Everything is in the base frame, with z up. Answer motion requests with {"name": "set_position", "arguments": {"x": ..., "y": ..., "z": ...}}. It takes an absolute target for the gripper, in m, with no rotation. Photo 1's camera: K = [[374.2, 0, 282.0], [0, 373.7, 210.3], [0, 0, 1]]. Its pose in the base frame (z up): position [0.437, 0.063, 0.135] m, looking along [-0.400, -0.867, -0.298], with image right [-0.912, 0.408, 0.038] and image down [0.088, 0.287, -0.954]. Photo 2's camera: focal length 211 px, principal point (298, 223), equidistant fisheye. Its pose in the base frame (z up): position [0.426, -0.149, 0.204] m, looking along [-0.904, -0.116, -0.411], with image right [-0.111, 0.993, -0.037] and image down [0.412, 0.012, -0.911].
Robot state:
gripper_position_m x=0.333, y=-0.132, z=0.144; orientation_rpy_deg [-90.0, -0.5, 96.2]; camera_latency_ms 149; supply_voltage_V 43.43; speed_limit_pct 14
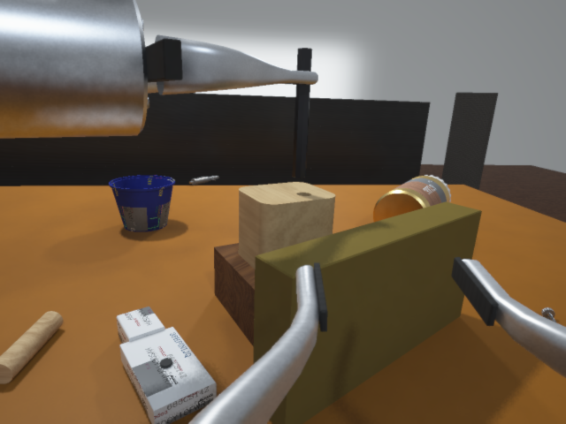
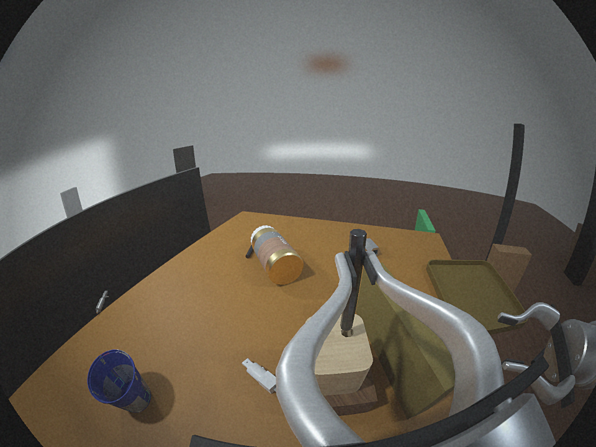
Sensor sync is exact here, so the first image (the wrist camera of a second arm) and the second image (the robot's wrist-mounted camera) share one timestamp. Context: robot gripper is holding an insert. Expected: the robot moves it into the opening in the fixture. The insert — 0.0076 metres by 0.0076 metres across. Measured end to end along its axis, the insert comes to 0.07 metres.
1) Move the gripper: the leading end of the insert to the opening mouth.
{"name": "set_position", "arguments": {"x": 0.330, "y": -0.130, "z": 0.134}}

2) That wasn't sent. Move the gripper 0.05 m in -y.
{"name": "set_position", "arguments": {"x": 0.333, "y": -0.182, "z": 0.144}}
